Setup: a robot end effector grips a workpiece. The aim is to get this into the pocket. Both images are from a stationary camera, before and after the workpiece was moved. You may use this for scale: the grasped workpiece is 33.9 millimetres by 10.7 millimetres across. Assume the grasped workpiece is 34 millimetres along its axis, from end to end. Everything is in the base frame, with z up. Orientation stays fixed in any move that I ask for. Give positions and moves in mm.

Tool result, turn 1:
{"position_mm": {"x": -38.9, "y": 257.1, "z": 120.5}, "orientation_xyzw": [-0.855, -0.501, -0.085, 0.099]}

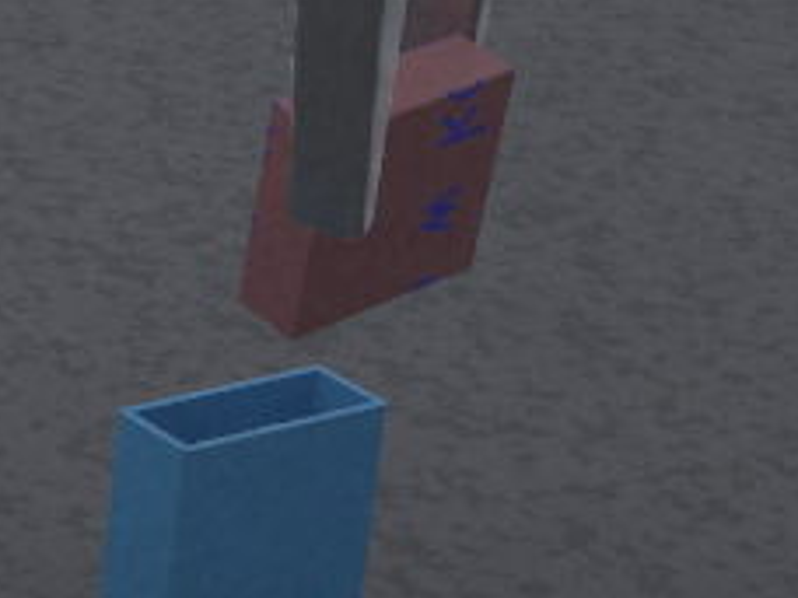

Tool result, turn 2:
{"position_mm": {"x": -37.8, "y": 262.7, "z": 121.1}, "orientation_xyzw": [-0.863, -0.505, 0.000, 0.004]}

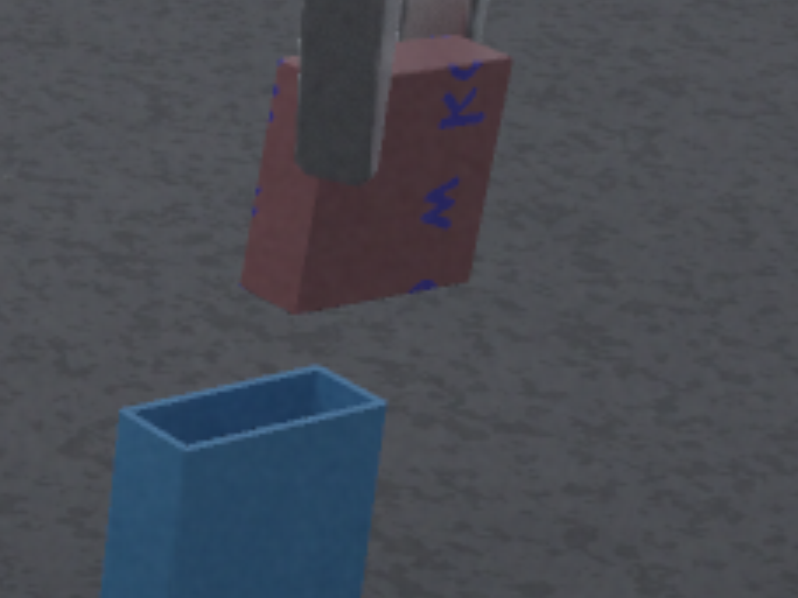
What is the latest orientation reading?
[-0.863, -0.505, 0.000, 0.004]
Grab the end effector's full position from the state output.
{"x": -37.8, "y": 262.7, "z": 121.1}
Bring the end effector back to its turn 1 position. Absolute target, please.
{"x": -38.9, "y": 257.1, "z": 120.5}
